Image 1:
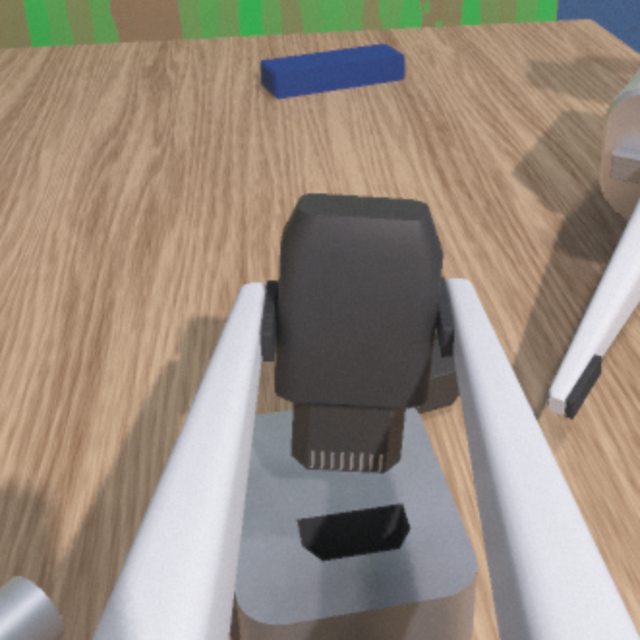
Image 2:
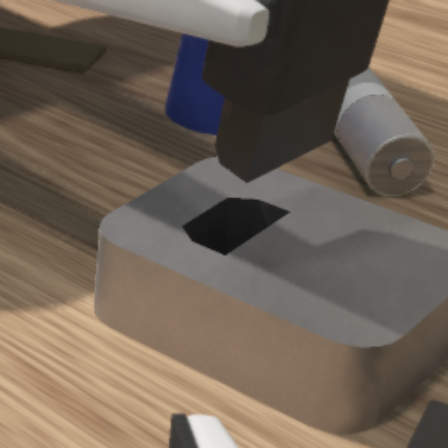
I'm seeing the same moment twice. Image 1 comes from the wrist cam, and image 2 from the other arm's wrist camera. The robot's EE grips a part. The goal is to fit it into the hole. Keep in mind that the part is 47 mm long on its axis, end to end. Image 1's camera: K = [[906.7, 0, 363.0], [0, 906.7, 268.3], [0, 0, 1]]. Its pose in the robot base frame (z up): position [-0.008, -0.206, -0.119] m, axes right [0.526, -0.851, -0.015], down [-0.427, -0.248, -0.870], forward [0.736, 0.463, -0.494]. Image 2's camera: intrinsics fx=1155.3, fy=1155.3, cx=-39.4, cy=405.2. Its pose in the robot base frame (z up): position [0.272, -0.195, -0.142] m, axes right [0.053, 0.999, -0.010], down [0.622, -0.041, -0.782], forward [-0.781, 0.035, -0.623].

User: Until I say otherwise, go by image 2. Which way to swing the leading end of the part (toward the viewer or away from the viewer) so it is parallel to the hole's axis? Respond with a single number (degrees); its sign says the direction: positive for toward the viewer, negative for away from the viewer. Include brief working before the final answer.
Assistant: If it were straight, the part would be seen about 65° from end-on
It's seen about 55° from end-on
Its tail end leans 65 - 55 = 10° toward the viewer, so its leading end points away from the viewer
=> 10
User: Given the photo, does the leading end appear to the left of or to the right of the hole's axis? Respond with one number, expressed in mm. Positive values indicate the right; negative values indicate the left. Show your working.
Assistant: Leading end at (266, 147), hole at (231, 222)
Gap along the axis ≈ 15.4 mm
Pushed straight in, it lands at (253, 227)
Its miss has a component of 22.1 px to the right
Scale that way ≈ 5.81 px/mm
Offset = 22.1 / 5.81 = 3.8 mm
=> 3.8
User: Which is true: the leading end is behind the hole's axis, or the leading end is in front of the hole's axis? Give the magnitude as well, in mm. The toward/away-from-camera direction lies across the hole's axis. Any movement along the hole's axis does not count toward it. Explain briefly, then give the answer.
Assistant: Image 2: leading end at (266, 147), hole at (231, 222)
Image 1: leading end at (345, 456), hole at (355, 532)
Let g be the gap along the axis, d the offset away from image 2's camera, and s the offset to the right in image 2
s ≈ 3.8 mm
In image 2 it looks 12.9 mm out along the axis: 0.88 g + 0.48 d = 12.9
In image 1 it looks 13.4 mm out along the axis: 0.7 g - 0.45 d + 0.56 s = 13.4
Solving: g = 15.3 mm, d = -1.2 mm
=> In front, 1.2 mm
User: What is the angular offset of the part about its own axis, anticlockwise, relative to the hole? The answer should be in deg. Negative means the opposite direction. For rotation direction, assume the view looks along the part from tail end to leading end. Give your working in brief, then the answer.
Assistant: Across its leading end, its midline runs from (244, 131) to (289, 162)
Matched to the hole, that would run from (240, 133) to (293, 160)
So it's rolled about 10° clockwise
=> -10
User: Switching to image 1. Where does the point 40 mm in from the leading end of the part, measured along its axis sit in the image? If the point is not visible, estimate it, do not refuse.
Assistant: (361, 248)
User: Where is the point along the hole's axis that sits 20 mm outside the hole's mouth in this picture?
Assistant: (353, 449)
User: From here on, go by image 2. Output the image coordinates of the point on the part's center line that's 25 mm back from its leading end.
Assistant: (301, 10)
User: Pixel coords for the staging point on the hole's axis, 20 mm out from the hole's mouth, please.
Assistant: (248, 115)
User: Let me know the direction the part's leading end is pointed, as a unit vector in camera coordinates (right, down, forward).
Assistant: [-0.01, 0.66, 0.75]
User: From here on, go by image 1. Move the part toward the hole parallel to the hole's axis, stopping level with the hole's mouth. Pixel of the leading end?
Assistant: (347, 518)
